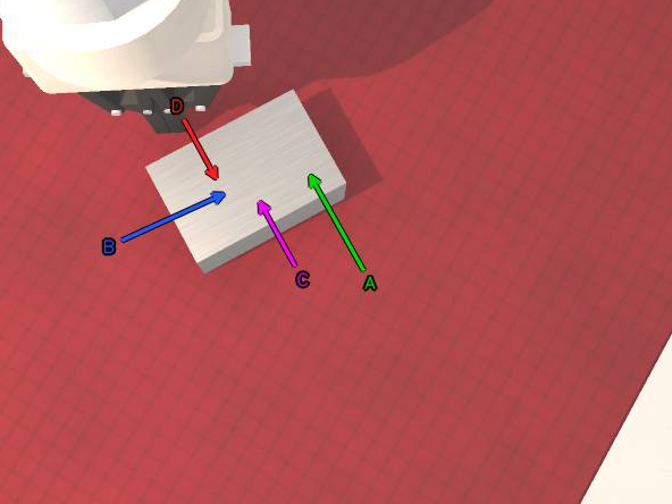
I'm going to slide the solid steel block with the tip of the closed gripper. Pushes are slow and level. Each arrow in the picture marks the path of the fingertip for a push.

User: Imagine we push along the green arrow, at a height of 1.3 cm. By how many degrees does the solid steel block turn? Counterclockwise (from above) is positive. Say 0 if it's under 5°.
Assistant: 23
